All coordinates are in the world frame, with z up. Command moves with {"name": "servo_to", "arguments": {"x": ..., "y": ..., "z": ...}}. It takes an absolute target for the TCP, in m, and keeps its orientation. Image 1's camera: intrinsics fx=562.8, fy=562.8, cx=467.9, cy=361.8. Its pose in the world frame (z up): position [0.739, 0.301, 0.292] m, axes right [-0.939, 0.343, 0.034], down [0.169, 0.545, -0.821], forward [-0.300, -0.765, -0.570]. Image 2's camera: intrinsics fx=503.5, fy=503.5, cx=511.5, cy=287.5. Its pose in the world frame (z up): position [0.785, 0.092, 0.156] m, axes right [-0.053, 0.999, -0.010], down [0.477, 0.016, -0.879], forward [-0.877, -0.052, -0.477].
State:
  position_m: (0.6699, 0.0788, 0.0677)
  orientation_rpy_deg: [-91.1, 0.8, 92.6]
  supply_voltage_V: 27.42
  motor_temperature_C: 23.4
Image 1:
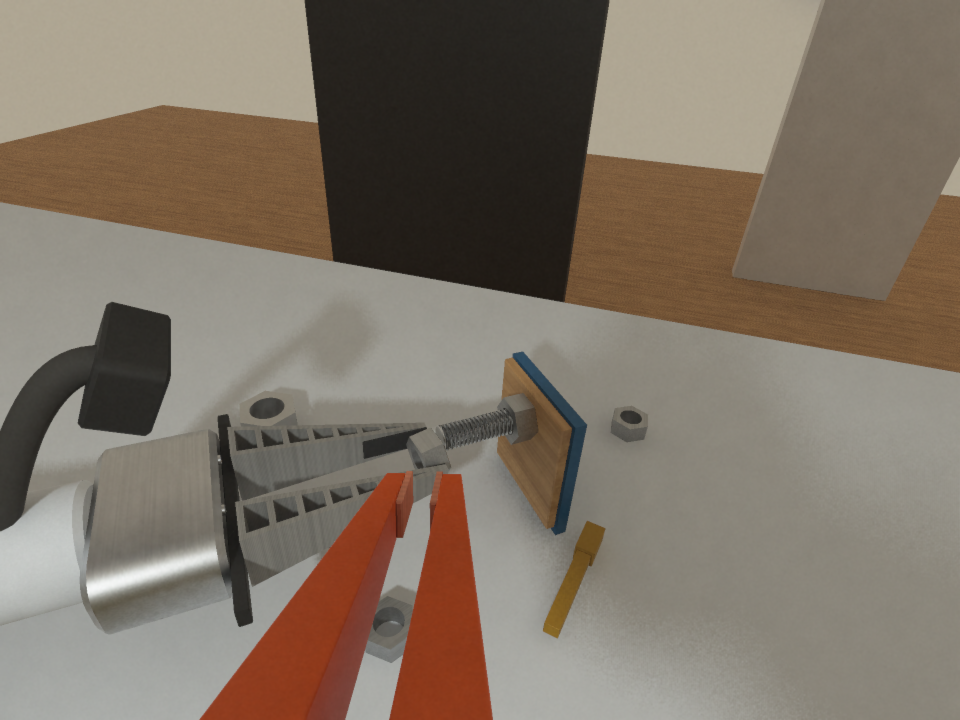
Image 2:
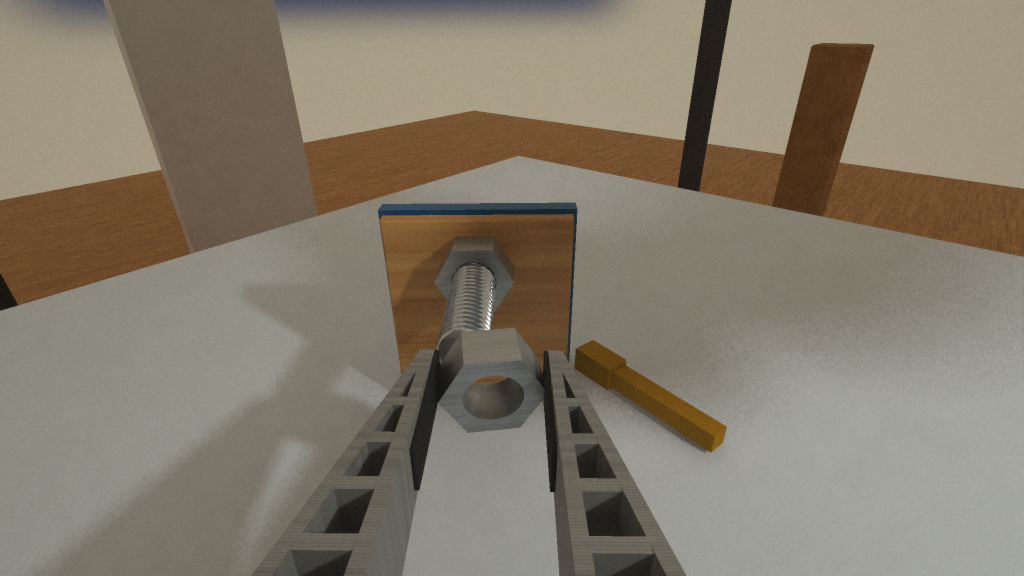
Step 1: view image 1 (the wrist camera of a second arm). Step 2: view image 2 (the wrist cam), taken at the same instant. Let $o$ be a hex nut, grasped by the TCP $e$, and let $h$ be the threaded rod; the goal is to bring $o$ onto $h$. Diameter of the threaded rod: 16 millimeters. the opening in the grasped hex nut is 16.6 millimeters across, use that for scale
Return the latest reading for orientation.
[-91.1, 0.8, 92.6]

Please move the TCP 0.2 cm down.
{"name": "servo_to", "arguments": {"x": 0.6699, "y": 0.0788, "z": 0.0657}}
